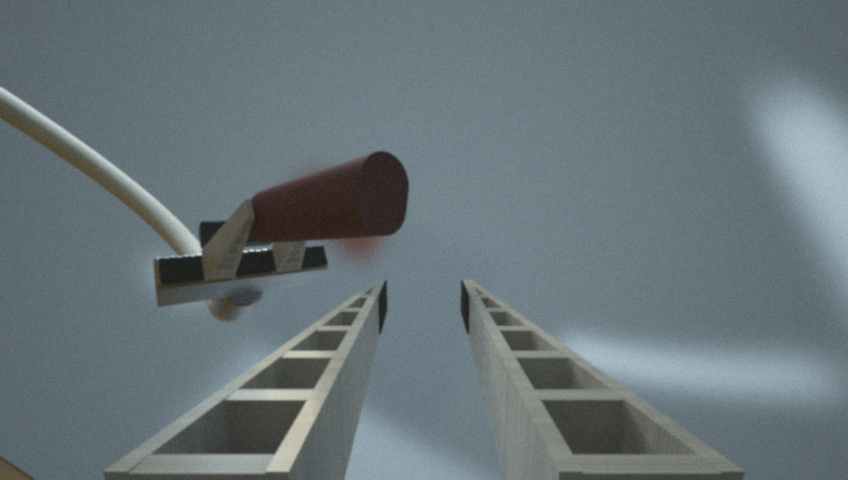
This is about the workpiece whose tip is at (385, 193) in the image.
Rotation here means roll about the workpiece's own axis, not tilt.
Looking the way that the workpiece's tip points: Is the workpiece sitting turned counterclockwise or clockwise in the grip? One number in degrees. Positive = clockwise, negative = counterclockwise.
-13
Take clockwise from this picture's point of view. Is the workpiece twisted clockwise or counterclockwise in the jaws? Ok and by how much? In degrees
13° clockwise
